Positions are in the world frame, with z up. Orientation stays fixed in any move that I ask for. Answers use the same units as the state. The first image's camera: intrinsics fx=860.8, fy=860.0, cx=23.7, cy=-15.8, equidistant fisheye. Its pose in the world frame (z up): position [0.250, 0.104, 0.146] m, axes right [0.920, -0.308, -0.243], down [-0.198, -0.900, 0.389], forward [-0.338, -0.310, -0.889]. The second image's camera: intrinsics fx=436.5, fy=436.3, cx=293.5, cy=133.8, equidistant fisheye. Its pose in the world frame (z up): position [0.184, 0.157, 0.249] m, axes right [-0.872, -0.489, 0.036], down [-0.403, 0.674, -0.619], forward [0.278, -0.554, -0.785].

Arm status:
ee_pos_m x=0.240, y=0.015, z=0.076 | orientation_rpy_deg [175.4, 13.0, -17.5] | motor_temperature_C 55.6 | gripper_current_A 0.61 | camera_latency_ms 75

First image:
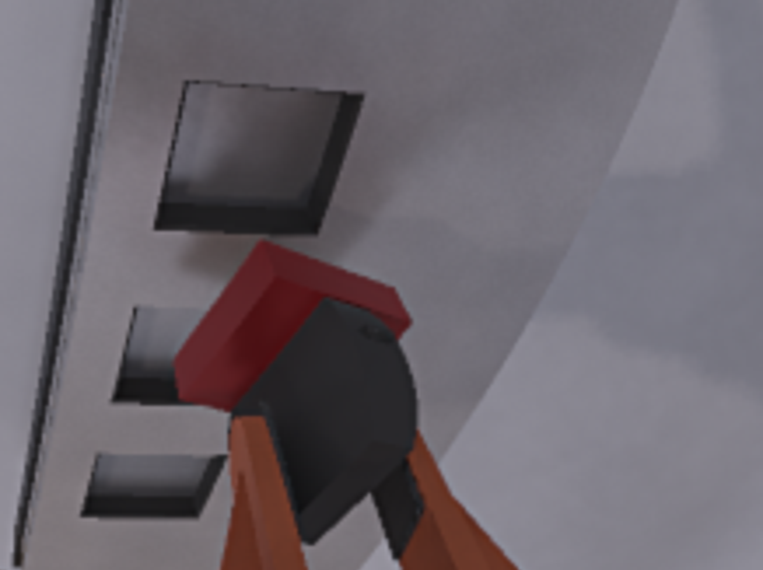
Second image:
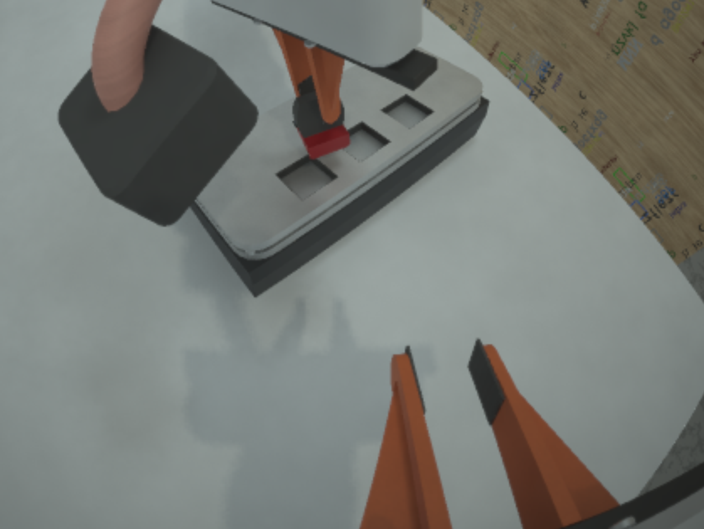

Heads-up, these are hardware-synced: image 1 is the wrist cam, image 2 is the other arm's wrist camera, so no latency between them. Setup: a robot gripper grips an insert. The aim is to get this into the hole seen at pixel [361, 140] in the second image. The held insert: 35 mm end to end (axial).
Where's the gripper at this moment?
x=0.240, y=0.015, z=0.076
